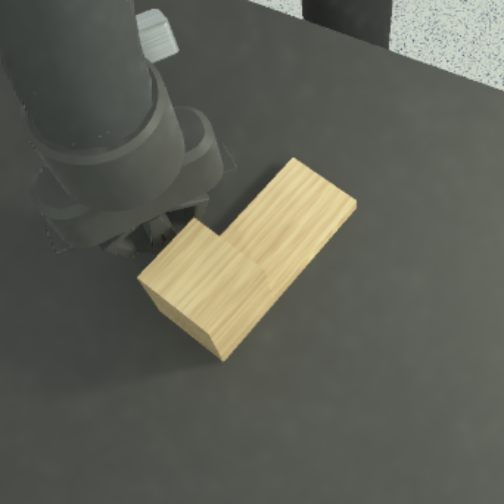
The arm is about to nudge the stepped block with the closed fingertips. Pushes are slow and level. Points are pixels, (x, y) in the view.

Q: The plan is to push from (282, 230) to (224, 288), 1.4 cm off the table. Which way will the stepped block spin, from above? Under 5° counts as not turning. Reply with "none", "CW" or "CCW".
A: none
